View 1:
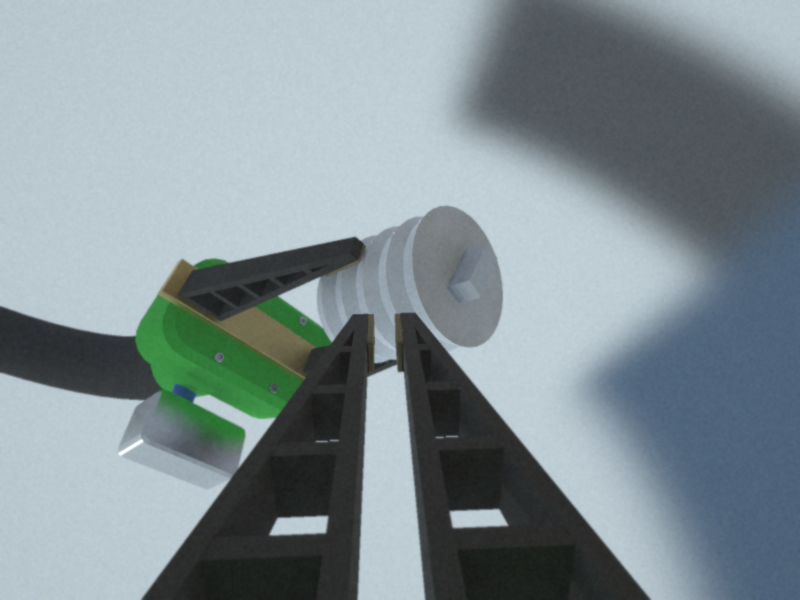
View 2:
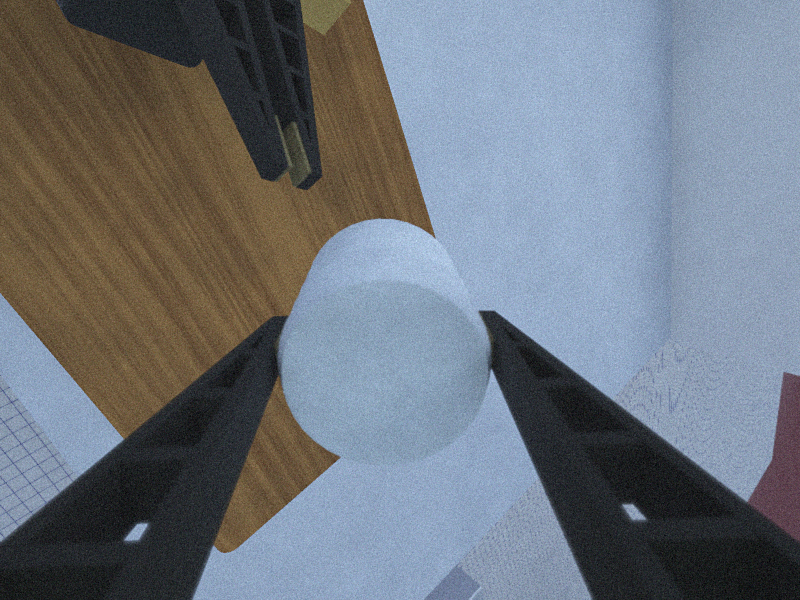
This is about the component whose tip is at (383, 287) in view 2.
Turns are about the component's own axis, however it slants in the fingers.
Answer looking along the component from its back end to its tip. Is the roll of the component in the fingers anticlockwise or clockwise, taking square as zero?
anticlockwise
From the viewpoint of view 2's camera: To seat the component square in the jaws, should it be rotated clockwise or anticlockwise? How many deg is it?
12 deg clockwise
